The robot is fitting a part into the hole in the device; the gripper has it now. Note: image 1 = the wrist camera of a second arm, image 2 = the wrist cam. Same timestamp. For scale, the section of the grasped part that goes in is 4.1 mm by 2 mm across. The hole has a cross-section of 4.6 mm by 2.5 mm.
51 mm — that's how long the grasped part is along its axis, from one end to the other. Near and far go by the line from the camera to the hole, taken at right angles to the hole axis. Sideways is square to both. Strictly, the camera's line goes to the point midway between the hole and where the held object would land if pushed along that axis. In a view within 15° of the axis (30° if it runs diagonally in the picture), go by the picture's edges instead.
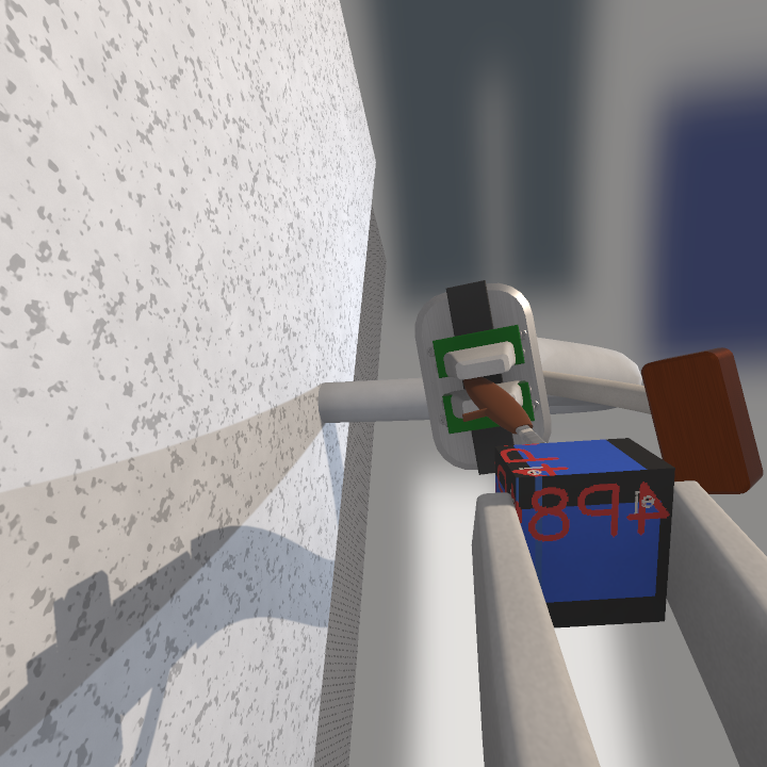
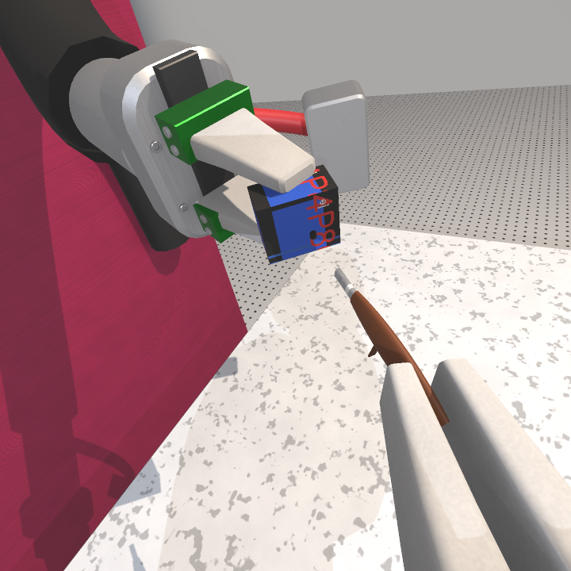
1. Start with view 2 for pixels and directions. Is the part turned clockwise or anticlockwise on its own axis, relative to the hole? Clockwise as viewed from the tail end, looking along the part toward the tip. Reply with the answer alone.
clockwise

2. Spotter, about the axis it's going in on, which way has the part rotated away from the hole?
Clockwise

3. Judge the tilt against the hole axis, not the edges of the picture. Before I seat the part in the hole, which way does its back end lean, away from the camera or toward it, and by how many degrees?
Away from the camera, by 12.3 degrees.

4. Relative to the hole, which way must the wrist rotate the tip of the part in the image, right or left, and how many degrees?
Right, 6.9 degrees

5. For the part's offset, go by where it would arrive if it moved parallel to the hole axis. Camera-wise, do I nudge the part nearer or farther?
farther
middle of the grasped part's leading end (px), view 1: [539, 445]
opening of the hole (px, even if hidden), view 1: [537, 493]
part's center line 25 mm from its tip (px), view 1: [501, 408]
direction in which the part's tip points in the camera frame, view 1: [0.19, 0.36, -0.91]
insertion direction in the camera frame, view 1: [0.01, 0.21, -0.98]
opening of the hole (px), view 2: [313, 235]
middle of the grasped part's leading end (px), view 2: [337, 271]
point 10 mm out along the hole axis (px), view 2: [321, 252]
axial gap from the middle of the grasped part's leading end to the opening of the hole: 3.0 cm
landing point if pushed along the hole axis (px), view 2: [308, 215]
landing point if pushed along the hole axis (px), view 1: [584, 494]
